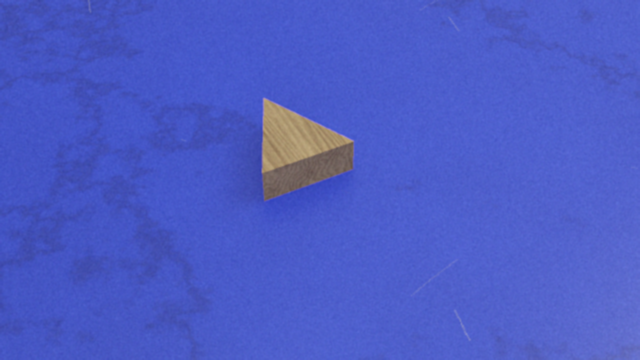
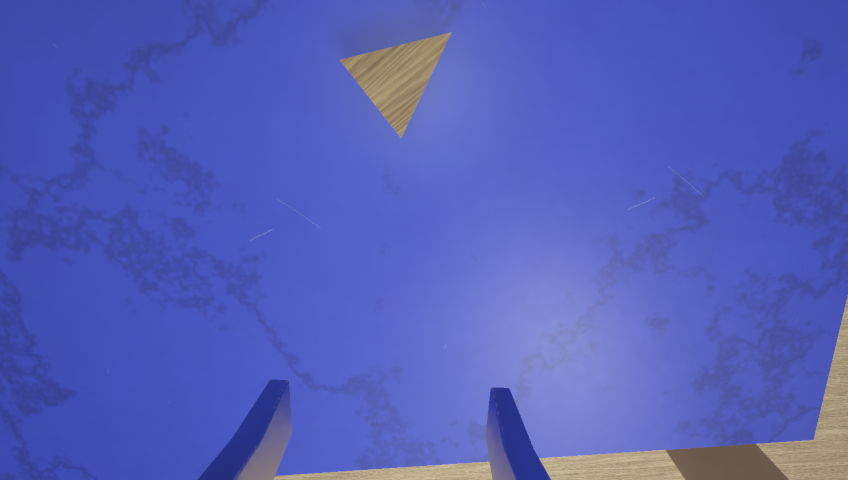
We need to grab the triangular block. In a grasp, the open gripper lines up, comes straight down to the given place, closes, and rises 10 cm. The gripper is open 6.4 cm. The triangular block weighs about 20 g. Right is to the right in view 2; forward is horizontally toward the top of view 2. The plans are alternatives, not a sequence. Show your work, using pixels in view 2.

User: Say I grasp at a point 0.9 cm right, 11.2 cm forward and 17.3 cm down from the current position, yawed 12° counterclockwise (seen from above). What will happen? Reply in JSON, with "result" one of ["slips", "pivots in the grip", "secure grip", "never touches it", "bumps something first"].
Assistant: Open fingertips: (368, 74) and (472, 55)
Their height above the table: 0.1 cm
Way in: a finger hits the triangular block at (349, 57).
Answer: {"result": "bumps something first"}

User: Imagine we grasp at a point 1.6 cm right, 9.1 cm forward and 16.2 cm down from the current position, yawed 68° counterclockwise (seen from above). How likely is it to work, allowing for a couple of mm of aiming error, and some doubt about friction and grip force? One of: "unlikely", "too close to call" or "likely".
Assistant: Open fingertips: (410, 151) and (455, 50)
Their height above the table: 1.1 cm
Way in: a finger hits the triangular block at (451, 32).
Answer: unlikely

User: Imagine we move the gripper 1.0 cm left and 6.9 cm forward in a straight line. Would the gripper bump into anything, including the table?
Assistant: Path of the gripper's tip: (389, 410) to (346, 204)
Height above the table: 17.3 cm to 17.3 cm
Nothing is in the way.
Answer: No.

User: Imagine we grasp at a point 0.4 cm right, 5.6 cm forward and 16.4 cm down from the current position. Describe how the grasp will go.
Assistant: Open fingertips: (361, 158) and (463, 162)
Their height above the table: 0.9 cm
Way in: clear.
Between the pads: nothing. They close 0.4 cm to the side of it.
Answer: The fingers miss it, and close on air.

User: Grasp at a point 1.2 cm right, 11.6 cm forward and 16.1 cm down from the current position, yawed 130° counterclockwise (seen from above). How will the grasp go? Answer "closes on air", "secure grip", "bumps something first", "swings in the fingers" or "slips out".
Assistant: Open fingertips: (391, 7) and (458, 102)
Their height above the table: 1.2 cm
Way in: clear.
The fingers overlap it by 0.9 cm from their tips.
Width at the pads: 2.6 cm
Once gripped, the pads press on it about 25° from head-on.
Weight: about 20 g
Center of mass: (398, 78), 1.9 cm horizontally from the middle of where it's gripped
The pads can hold that.
Answer: secure grip
